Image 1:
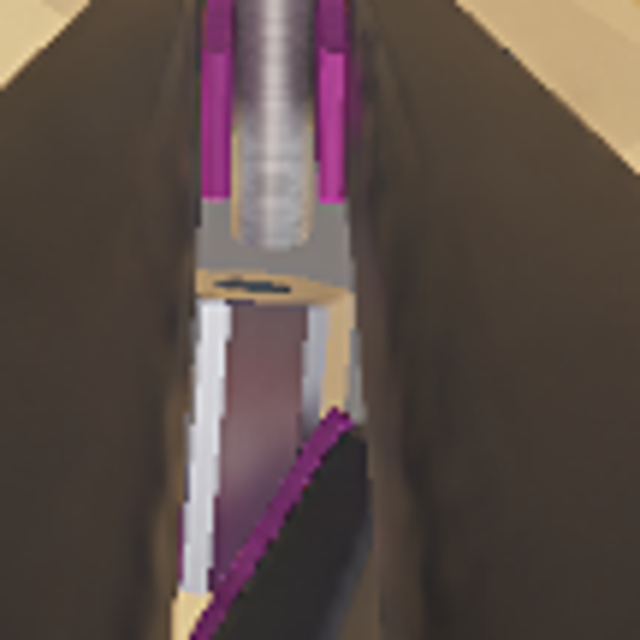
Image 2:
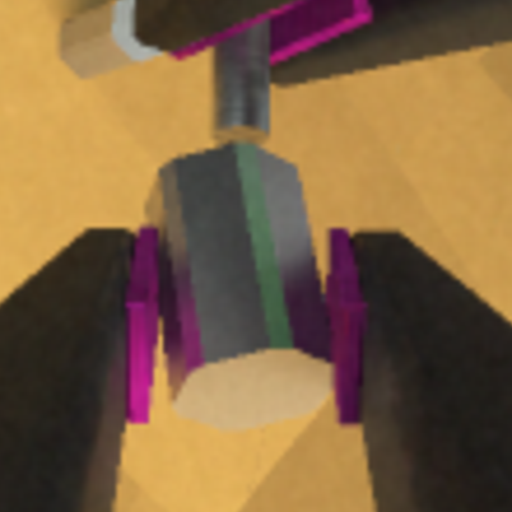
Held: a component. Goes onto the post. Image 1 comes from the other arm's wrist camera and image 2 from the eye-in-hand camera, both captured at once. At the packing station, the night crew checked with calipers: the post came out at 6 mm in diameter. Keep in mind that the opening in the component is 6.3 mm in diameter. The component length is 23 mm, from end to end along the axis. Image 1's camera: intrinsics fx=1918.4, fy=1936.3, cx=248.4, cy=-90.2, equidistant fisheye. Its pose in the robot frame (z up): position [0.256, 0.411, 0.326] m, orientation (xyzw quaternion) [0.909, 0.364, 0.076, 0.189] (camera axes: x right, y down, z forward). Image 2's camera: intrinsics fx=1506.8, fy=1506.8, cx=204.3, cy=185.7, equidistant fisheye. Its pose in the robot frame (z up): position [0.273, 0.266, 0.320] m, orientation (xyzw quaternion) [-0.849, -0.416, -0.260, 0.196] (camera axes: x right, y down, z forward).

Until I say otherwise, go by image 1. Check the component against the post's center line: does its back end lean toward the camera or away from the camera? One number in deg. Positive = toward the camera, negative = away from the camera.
19
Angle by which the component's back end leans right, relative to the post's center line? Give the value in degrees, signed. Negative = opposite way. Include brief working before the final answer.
Leading end at [253, 286]
20 mm back along its center line: [233, 533]
If it were straight, that would be at [249, 500]
The difference has a component of 15.0 px left
At about 12.36 px/mm, that's 15.0 / 12.36 = 1.2 mm
Its back end leans asin(1.2 / 20) = 3° that way, so its leading end points right
So: -3
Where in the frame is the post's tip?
[270, 231]
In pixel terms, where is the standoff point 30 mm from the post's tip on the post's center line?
[264, 555]
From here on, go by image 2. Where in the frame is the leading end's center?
[221, 188]
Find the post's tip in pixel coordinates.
[240, 136]
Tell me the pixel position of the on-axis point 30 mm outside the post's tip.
[238, 433]
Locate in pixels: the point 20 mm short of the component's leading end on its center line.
[251, 363]
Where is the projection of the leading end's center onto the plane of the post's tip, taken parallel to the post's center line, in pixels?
[222, 137]
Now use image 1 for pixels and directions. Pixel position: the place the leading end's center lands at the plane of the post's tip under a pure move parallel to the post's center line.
[254, 223]
